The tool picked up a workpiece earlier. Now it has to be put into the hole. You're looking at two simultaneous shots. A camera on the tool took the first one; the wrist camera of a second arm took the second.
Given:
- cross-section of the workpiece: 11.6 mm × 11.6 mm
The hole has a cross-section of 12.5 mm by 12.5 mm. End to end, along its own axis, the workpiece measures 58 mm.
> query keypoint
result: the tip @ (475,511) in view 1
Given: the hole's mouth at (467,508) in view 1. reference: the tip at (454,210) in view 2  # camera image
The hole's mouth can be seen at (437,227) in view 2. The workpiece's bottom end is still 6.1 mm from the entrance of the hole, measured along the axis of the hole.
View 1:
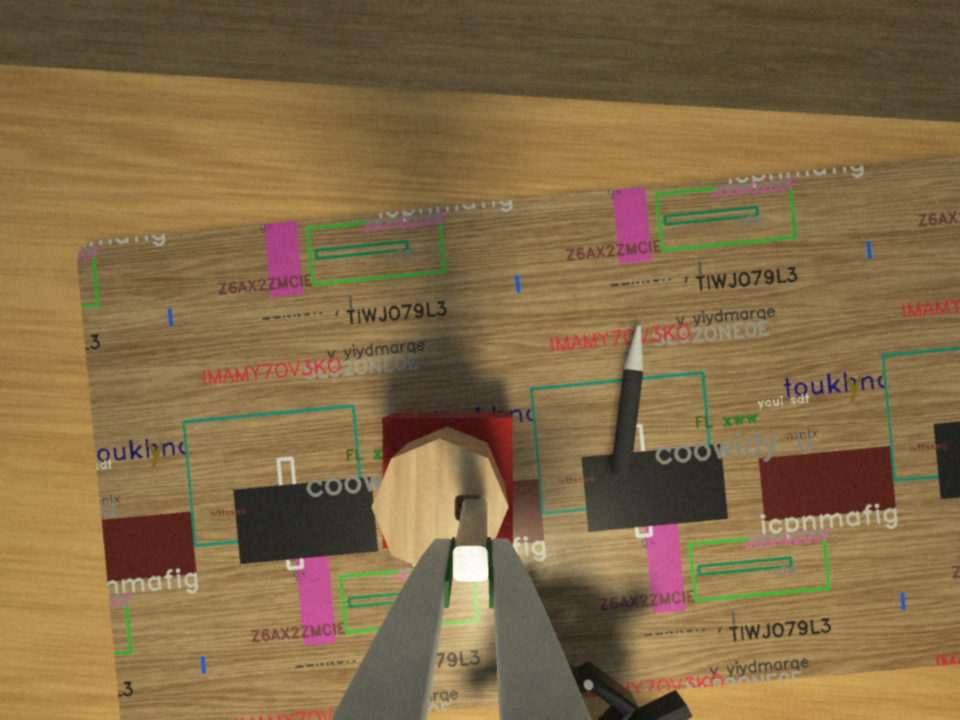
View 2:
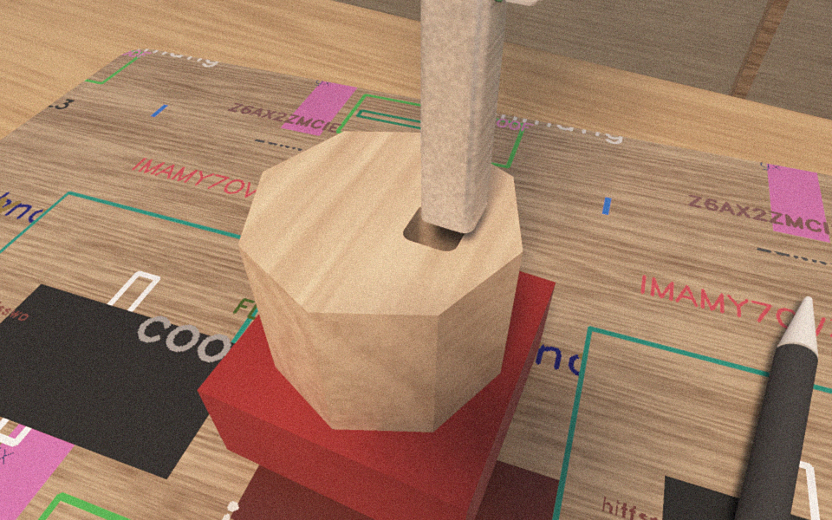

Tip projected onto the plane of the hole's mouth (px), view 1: (475,507)
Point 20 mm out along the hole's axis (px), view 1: (466,521)
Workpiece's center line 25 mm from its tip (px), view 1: (473,530)
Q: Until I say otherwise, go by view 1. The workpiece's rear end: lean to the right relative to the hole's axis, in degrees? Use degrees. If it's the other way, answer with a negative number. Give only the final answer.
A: 0
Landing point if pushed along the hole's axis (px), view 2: (453,231)
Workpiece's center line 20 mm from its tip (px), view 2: (458,129)
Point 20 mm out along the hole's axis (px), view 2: (439,152)
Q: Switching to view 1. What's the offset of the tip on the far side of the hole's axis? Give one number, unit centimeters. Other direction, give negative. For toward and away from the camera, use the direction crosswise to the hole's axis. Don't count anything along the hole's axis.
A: -0.06
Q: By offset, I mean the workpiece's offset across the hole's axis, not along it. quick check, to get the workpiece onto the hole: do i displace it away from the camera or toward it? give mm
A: away from the camera, 0.6 mm
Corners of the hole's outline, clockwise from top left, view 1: (454,494), (480,494), (481,521), (454,521)
